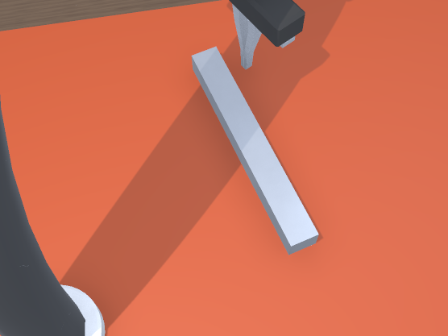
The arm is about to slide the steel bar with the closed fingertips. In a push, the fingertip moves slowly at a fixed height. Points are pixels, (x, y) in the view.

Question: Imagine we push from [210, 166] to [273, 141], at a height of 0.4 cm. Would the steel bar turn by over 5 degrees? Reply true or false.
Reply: true
